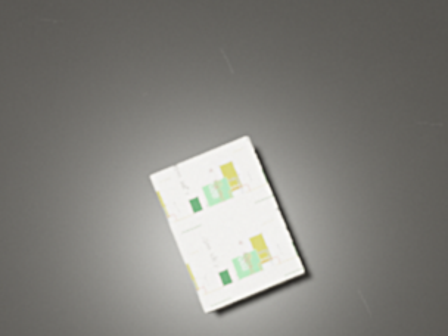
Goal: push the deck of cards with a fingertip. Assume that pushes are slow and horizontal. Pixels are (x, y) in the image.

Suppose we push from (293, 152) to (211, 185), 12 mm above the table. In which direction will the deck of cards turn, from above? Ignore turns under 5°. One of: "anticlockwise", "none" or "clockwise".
anticlockwise
